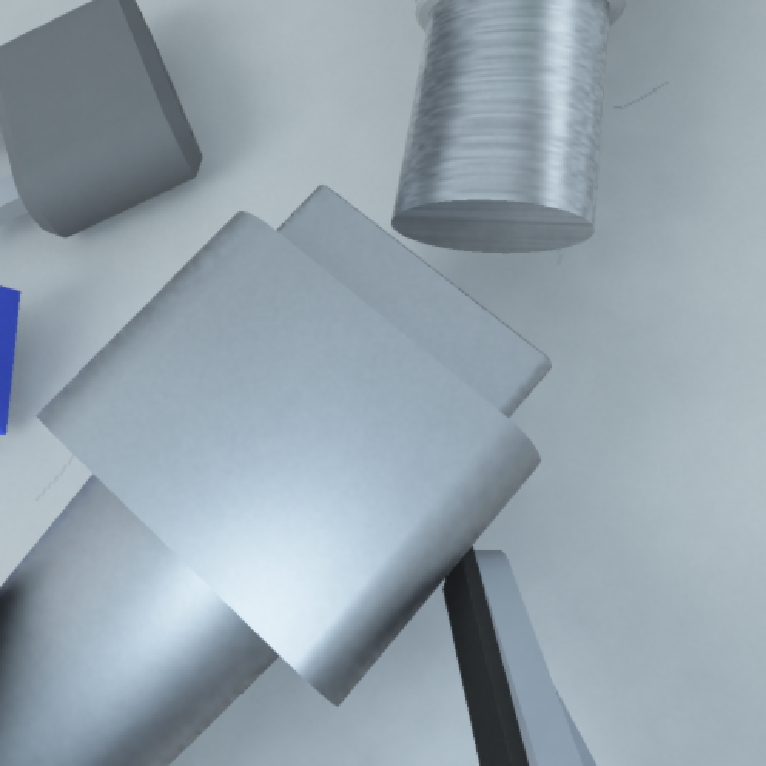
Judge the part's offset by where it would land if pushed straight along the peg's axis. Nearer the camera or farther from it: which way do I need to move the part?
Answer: Nearer the camera.
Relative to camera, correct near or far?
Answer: Near
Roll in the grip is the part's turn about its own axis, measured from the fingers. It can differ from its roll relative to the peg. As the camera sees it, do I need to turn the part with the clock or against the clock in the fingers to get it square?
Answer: with
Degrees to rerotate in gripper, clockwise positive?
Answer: +5°
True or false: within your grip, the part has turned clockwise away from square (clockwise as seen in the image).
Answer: False
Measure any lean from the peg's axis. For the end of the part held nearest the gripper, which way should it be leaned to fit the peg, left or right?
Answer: right
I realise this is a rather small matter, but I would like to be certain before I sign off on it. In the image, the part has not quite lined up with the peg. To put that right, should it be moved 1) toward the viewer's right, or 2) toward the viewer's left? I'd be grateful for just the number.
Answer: 1
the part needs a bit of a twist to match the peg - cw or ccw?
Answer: ccw
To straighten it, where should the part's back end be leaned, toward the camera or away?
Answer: It should be leaned toward the camera.
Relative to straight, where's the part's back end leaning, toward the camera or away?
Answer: It's leaning away from the camera.
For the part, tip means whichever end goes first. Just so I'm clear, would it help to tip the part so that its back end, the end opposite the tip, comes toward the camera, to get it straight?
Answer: Yes
